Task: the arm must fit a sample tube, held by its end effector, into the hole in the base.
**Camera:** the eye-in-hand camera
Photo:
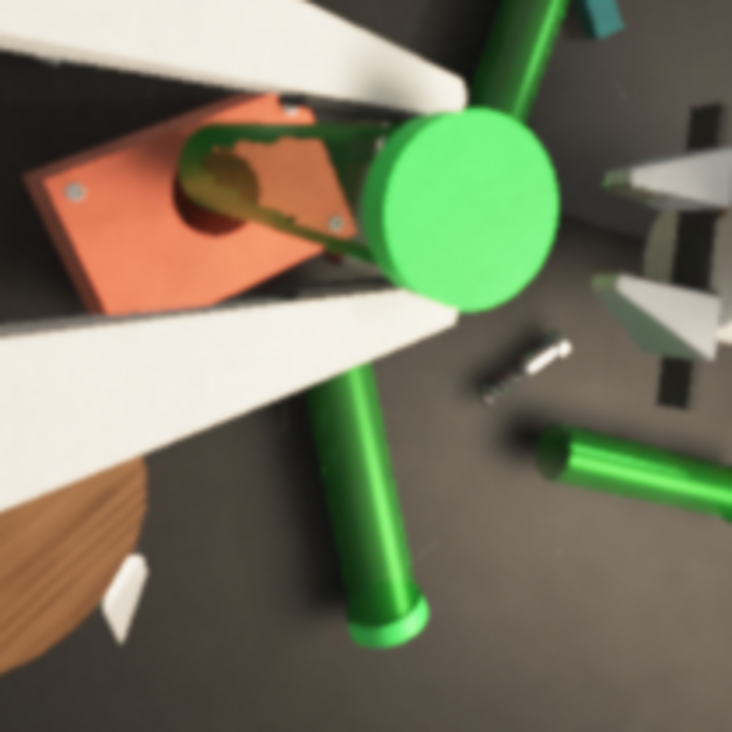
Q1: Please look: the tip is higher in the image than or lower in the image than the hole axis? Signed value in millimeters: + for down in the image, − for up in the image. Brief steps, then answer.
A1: Tip at (223, 165), hole at (216, 193)
Gap along the axis ≈ 8.3 mm
Pushed straight in, it lands at (215, 165)
Its miss has a component of 27.2 px up in the image
Scale that way ≈ 3.51 px/mm
Offset = 27.2 / 3.51 = 7.7 mm
So: -7.7

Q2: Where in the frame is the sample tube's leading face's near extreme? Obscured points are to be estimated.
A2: (182, 161)

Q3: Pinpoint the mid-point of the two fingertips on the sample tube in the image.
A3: (449, 201)

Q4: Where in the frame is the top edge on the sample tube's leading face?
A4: (227, 125)

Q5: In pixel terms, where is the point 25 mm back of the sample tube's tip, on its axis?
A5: (251, 170)

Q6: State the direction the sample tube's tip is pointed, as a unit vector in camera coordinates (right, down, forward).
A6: [-0.54, -0.09, 0.84]

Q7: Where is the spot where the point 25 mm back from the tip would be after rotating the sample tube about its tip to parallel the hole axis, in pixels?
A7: (251, 166)
